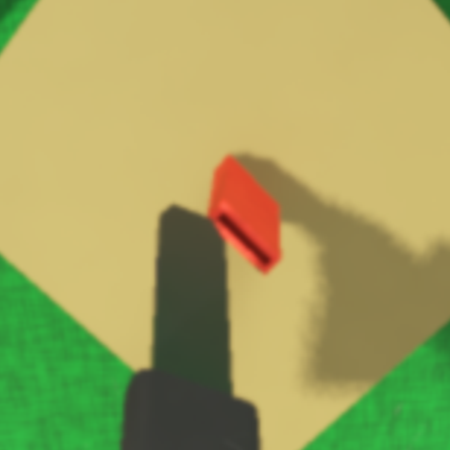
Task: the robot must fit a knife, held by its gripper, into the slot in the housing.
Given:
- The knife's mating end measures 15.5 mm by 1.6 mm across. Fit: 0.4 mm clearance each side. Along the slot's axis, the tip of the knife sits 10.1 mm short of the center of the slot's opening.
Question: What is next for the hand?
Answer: Swing the knife's tail end 4 degrees to the left and 11 degrees toward the viewer, pivoting on its tip. Roll it 20 degrees clockwise, as seen from its tail end. Shift the knife 12.7 mm to the right and 7.6 mm away from the viewer. Then guide it straight in.
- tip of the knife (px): (192, 212)
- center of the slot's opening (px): (244, 240)
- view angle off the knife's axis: 26 degrees
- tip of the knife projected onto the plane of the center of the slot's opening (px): (194, 200)
